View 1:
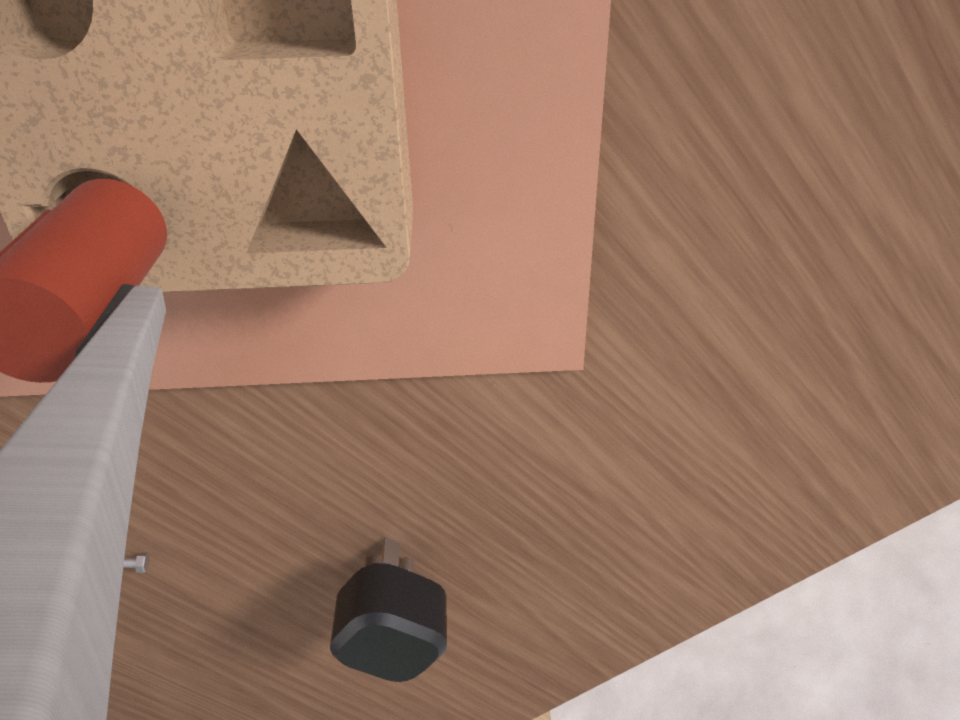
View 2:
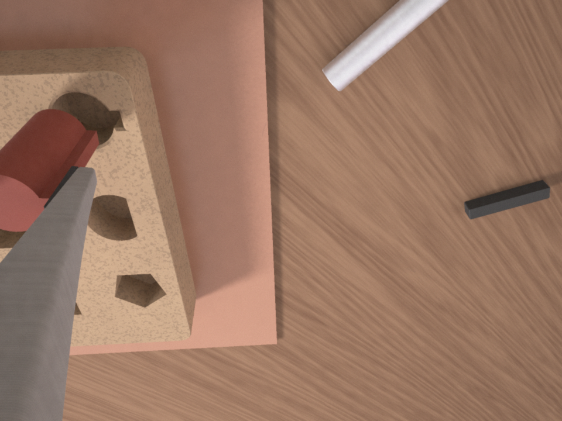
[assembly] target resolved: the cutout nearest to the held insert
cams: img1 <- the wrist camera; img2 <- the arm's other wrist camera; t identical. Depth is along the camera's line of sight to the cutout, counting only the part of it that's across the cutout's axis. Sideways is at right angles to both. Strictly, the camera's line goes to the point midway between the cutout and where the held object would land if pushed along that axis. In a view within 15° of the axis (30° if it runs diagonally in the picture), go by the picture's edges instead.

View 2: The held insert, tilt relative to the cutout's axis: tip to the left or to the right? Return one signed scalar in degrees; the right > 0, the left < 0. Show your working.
Tip at (59, 135)
30 mm back along its center line: (23, 181)
If it were straight, that would be at (23, 181)
The difference has a component of 0.2 px to the left
At about 3.73 px/mm, that's 0.2 / 3.73 = 0.1 mm
Its rear end leans asin(0.1 / 30) = 0° that way
Answer: 0
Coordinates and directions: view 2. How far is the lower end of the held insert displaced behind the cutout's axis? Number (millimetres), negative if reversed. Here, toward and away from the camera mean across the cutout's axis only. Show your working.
View 2: tip at (59, 135), cutout at (82, 121)
View 1: tip at (116, 225), cutout at (100, 221)
Let g be the gap along the axis, d the offset away from view 2's camera, and s the offset to the right in view 2
s ≈ -3.3 mm
In view 2 it looks 8.7 mm out along the axis: 0.55 g + 0.84 d + 0.01 s = 8.7
In view 1 it looks -1.4 mm out along the axis: 0.55 g - 0.83 d + 0.07 s = -1.4
Solving: g = 6.8 mm, d = 5.9 mm
Answer: 5.9
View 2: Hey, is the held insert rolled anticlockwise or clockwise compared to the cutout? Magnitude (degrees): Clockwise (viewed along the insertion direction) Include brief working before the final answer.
Across its tip, its midline runs from (25, 133) to (93, 137)
Matched to the cutout, that would run from (26, 136) to (92, 134)
So it's rolled about 6° clockwise
Answer: Clockwise, 6°
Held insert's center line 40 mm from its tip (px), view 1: (28, 326)
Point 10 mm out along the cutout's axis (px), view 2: (73, 134)
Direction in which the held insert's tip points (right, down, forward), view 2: [-0.05, -0.61, 0.79]
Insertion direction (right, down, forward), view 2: [-0.05, -0.61, 0.79]
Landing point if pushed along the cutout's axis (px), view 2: (66, 126)
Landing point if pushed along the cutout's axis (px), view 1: (128, 212)
